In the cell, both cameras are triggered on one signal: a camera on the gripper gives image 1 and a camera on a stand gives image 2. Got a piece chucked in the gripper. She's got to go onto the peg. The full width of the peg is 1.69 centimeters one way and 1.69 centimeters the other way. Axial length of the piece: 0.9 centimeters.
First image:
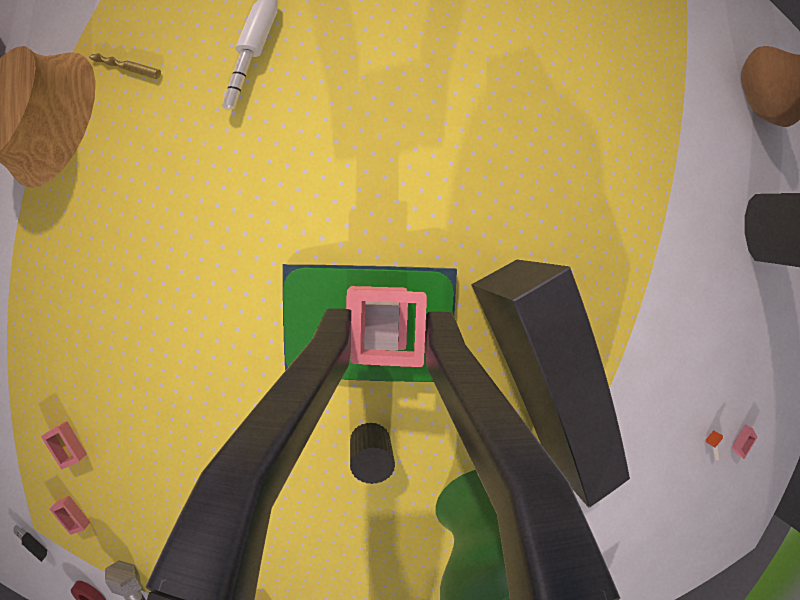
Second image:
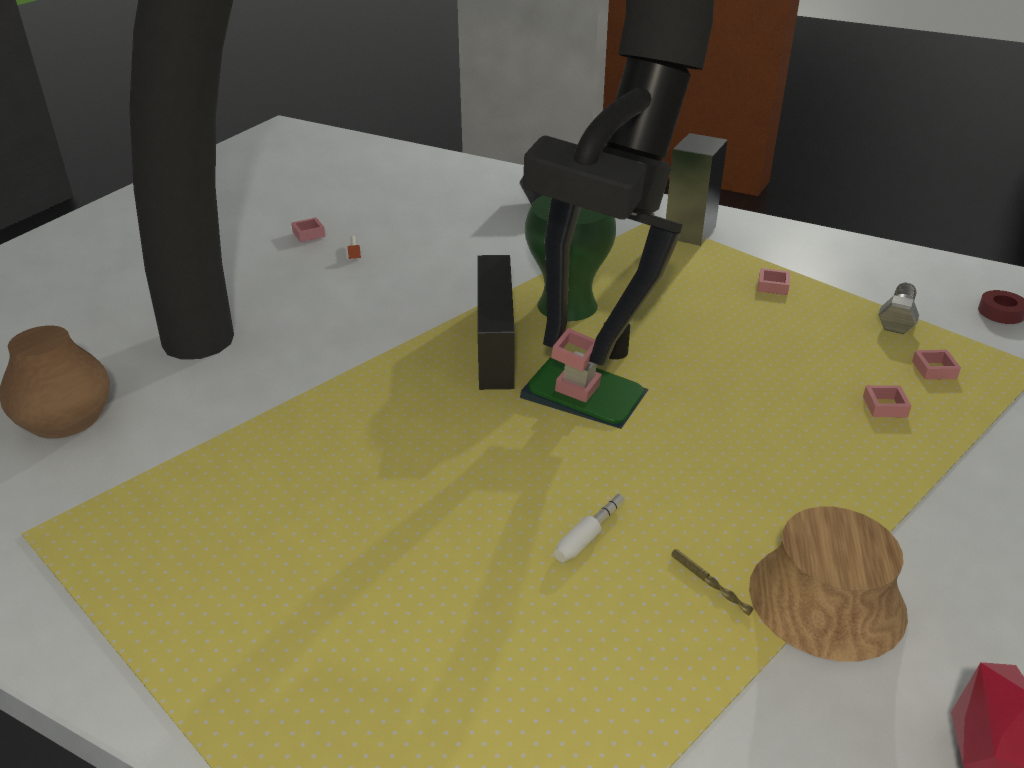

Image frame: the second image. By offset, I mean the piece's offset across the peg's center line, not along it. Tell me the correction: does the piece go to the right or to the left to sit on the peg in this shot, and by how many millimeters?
To the right, 5.6 millimeters

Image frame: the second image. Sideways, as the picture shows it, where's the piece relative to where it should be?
Too far left

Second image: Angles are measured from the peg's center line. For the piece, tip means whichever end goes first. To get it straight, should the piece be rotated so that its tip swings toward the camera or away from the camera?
Toward the camera

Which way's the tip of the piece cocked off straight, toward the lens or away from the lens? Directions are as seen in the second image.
Away

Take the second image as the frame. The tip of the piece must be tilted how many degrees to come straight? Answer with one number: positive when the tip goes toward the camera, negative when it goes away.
+6.2°
